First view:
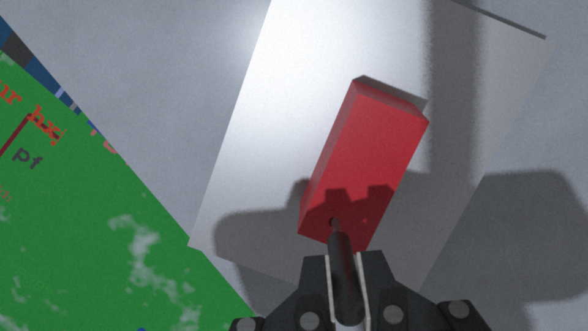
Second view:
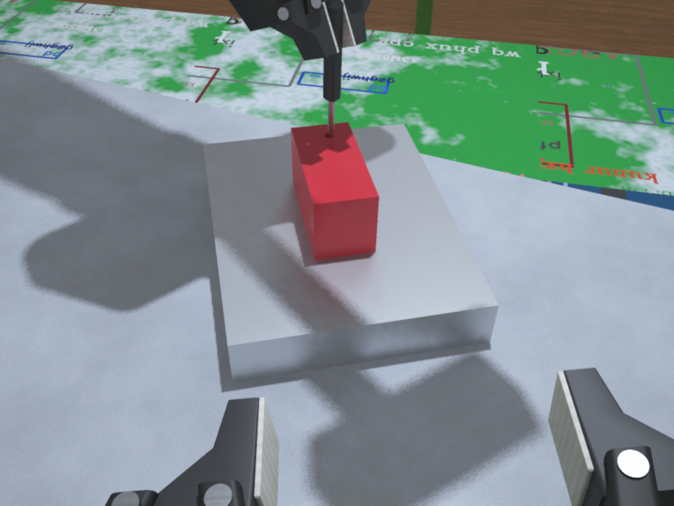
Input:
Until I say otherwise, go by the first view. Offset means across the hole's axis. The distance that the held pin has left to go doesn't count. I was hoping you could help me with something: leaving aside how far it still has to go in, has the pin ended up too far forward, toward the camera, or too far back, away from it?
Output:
forward
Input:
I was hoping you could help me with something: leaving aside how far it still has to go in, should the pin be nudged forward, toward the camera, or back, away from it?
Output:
back
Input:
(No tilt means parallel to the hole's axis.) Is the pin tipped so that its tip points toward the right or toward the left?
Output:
Its tip points toward the left.
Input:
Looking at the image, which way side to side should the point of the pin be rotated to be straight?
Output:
Right
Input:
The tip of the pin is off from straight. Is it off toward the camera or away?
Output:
away
